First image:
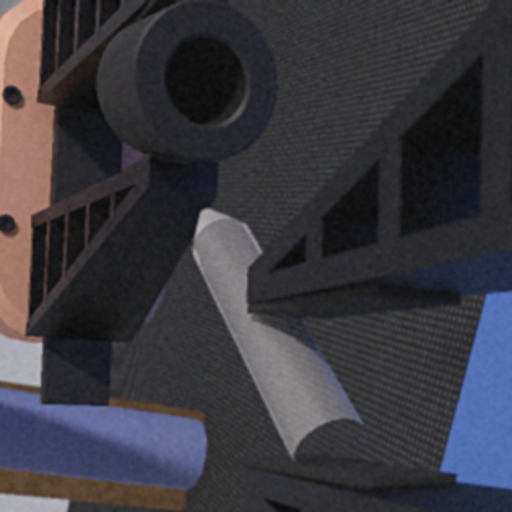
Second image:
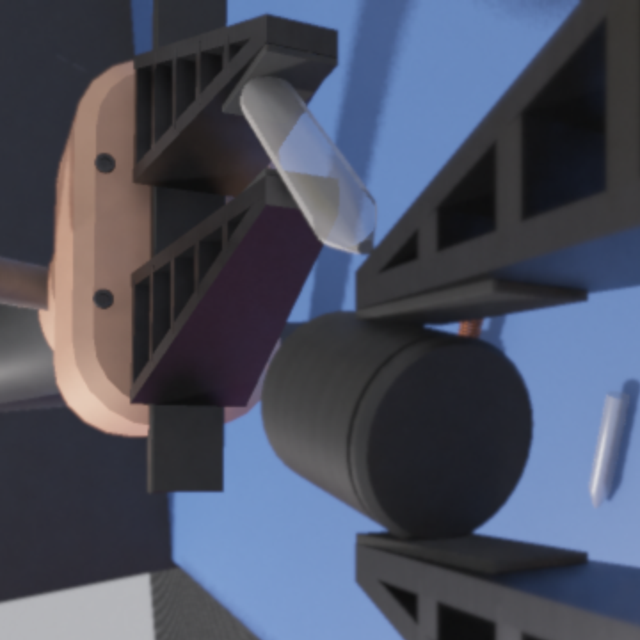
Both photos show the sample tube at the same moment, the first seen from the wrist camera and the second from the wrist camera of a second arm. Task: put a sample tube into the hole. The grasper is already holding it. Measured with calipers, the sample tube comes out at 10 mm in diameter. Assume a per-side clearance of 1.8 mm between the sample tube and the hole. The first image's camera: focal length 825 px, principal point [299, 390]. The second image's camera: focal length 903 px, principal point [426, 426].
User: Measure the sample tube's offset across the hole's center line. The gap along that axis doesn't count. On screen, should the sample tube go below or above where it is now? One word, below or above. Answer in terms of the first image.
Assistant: above
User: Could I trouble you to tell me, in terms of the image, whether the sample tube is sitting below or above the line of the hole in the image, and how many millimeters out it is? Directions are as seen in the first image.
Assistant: Below, 21.4 mm
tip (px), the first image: [206, 215]
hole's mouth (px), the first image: [208, 81]
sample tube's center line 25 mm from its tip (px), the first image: [254, 304]
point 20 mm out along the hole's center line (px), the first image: [253, 73]
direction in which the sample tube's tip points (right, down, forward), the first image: [-0.36, -0.67, 0.65]
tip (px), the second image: [365, 247]
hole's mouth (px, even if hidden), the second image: [342, 398]
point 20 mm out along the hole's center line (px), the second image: [285, 375]
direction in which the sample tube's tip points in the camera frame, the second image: [0.37, 0.63, -0.69]
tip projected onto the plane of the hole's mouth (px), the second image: [371, 248]
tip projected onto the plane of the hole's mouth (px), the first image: [204, 214]
